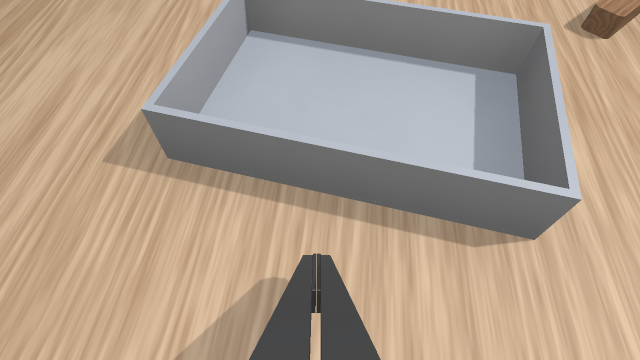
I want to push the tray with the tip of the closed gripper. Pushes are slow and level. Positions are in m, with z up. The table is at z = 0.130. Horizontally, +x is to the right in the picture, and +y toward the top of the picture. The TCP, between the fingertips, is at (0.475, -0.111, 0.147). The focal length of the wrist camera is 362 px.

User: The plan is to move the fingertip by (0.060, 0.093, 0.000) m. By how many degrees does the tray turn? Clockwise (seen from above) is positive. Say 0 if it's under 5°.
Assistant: -27

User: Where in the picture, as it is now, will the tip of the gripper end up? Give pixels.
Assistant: (426, 100)

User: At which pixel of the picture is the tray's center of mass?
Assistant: (363, 98)

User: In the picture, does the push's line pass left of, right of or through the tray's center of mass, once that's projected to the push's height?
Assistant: Right of it
